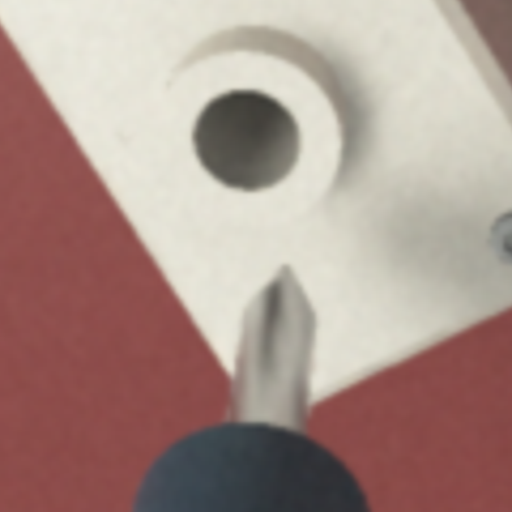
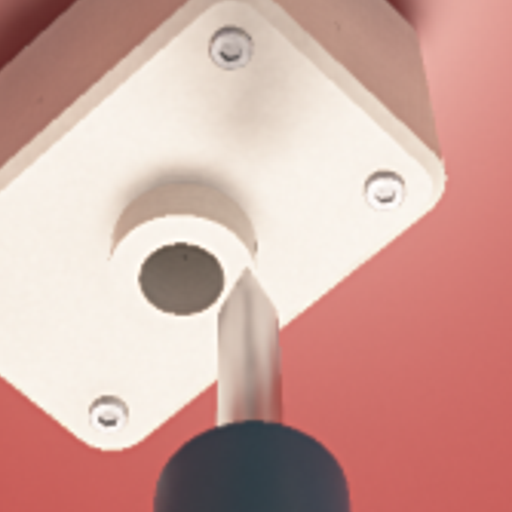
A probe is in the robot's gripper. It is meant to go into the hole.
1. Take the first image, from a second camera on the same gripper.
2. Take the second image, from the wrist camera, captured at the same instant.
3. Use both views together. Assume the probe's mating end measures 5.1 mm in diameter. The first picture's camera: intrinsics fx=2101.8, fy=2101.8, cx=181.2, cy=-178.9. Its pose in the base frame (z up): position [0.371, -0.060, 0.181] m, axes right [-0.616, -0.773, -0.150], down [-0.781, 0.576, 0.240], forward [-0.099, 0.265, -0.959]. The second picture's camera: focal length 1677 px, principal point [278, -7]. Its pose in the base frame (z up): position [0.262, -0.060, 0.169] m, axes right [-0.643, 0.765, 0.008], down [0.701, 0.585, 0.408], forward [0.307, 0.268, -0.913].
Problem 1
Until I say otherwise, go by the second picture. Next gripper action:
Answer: Tilt the probe's back end 3° away from the camera, pivoting on its tip. Move the probe 5.9 mm left and 5.4 mm away from the camera. Then slide it straight in.
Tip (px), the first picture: [286, 268]
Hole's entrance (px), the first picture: [246, 140]
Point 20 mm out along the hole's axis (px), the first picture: [209, 258]
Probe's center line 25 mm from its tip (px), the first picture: [260, 463]
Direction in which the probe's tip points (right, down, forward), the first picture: [0.11, -0.27, 0.96]
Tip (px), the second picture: [246, 271]
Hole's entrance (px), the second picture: [181, 279]
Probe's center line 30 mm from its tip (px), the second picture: [251, 486]
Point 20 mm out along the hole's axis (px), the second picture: [171, 415]
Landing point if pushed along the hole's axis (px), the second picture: [247, 233]
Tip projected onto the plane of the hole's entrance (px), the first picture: [295, 231]
